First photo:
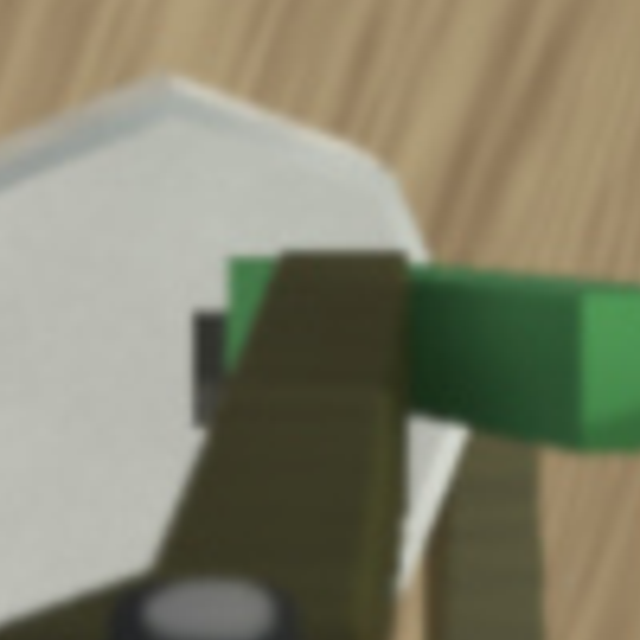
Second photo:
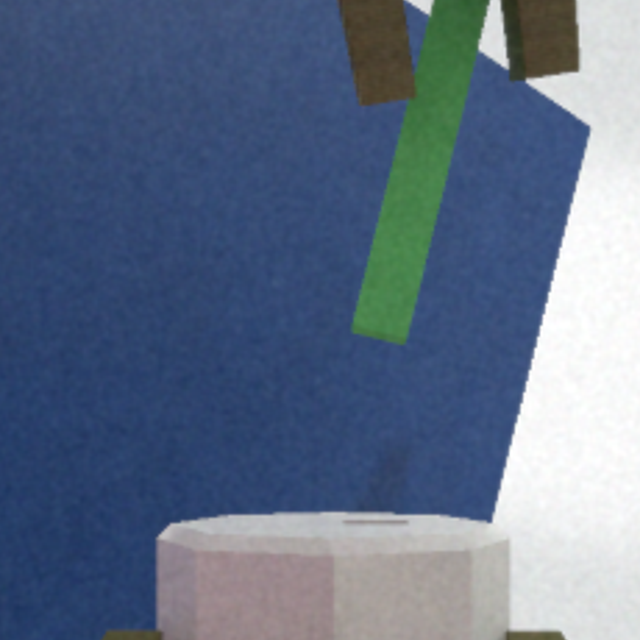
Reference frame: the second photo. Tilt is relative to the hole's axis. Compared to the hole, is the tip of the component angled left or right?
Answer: Left.
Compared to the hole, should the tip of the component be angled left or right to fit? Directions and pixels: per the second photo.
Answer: Right.
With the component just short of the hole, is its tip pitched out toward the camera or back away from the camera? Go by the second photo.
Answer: Out toward the camera
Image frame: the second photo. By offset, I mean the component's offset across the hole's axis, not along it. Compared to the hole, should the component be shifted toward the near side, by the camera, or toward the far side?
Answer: Toward the near side, 7 mm.
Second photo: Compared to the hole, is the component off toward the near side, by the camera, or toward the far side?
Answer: Toward the far side, 7 mm.
